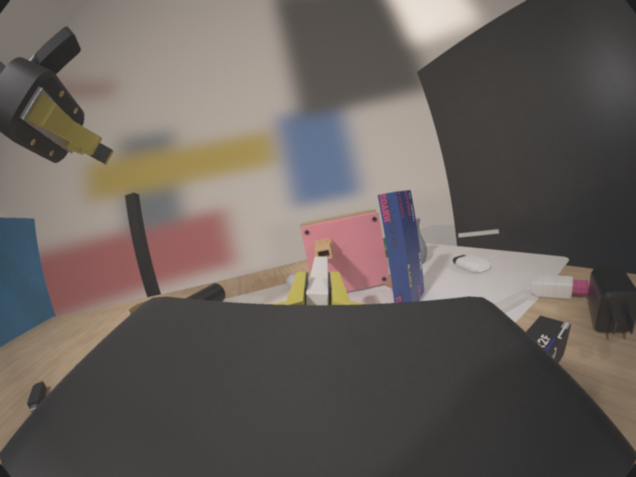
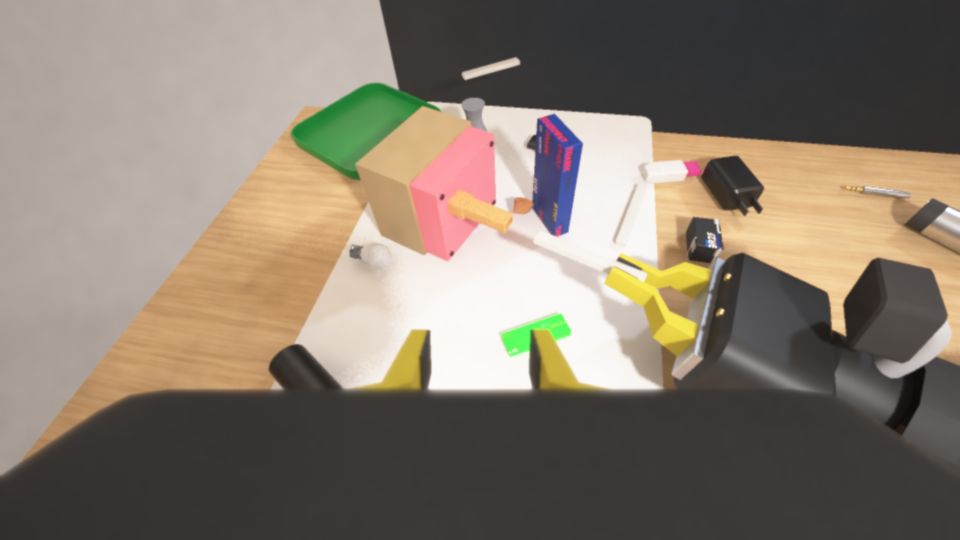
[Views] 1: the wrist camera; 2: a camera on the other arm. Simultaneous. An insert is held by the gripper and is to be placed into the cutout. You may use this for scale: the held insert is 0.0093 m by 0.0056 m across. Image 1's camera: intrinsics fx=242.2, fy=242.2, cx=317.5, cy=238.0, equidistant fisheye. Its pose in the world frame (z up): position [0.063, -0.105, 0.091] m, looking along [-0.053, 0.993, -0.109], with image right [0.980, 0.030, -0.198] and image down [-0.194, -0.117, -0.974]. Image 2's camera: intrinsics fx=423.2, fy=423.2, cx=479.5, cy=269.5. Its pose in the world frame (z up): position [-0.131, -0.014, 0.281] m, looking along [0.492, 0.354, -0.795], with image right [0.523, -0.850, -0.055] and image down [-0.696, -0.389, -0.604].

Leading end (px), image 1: (321, 260)
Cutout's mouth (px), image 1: (323, 254)
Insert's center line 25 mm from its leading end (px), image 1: (320, 268)
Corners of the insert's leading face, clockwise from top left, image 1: (314, 256), (327, 256), (327, 264), (314, 264)
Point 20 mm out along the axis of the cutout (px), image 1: (323, 259)
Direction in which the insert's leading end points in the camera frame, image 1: [0.03, -0.12, 0.99]
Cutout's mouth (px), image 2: (508, 223)
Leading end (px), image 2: (536, 236)
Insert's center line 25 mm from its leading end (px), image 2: (568, 249)
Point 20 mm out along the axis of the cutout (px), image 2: (533, 233)
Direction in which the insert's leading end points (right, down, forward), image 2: [-0.85, -0.39, 0.35]
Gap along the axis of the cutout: 23.1 mm
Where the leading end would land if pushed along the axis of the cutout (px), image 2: (507, 225)
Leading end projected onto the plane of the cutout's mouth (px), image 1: (321, 254)
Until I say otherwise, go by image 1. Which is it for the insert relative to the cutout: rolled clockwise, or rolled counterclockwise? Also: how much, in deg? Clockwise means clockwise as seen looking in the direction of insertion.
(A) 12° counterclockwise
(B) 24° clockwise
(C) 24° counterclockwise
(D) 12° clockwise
D
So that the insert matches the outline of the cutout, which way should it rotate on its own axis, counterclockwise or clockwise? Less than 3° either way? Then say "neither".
Counterclockwise
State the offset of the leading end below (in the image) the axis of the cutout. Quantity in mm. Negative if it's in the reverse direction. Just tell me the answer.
0.4
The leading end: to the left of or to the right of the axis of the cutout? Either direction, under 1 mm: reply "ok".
Left
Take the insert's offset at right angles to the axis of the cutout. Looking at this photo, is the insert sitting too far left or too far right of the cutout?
It's sitting too far left.
